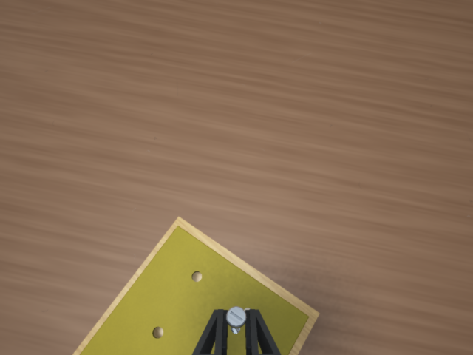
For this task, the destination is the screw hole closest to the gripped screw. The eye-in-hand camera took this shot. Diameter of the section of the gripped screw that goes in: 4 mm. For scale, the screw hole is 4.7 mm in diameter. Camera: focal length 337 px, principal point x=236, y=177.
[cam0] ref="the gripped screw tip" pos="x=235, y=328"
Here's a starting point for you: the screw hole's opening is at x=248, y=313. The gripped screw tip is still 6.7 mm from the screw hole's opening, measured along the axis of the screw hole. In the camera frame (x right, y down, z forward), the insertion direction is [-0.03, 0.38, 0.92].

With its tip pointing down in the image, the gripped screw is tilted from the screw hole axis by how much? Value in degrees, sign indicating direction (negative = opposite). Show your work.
Tip at x=235, y=328
10 mm back along its center line: x=235, y=322
If it were straight, that would be at x=236, y=329
The difference has a component of 7.1 px up in the image
At about 2.74 px/mm, that's 7.1 / 2.74 = 2.6 mm
Its rear end leans asin(2.6 / 10) = 15° that way, so its tip points down in the image
Answer: 15
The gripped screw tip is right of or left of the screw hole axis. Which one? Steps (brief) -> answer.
Tip at x=235, y=328, screw hole at x=248, y=313
Gap along the axis ≈ 6.7 mm
Pushed straight in, it lands at x=235, y=328
Its miss has a component of 13.0 px left
Scale that way ≈ 2.24 px/mm
Offset = 13.0 / 2.24 = 5.8 mm
Answer: left
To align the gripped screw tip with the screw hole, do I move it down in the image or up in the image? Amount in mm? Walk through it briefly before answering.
Tip at x=235, y=328, screw hole at x=248, y=313
Gap along the axis ≈ 6.7 mm
Pushed straight in, it lands at x=235, y=328
Its miss has a component of 14.8 px down in the image
Scale that way ≈ 2.44 px/mm
Offset = 14.8 / 2.44 = 6.1 mm
Answer: 6.1 mm up
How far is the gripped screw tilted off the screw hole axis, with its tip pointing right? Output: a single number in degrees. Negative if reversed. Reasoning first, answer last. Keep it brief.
Tip at x=235, y=328
10 mm back along its center line: x=235, y=322
If it were straight, that would be at x=236, y=329
The difference has a component of 0.2 px left
At about 2.51 px/mm, that's 0.2 / 2.51 = 0.1 mm
Its rear end leans asin(0.1 / 10) = 1° that way, so its tip points right
Answer: 1
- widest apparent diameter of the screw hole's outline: 11 px
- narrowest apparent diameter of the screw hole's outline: 10 px
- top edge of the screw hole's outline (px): x=248, y=307
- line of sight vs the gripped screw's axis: 13 degrees
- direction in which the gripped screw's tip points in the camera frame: [-0.02, 0.61, 0.79]
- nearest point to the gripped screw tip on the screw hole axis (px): x=249, y=313
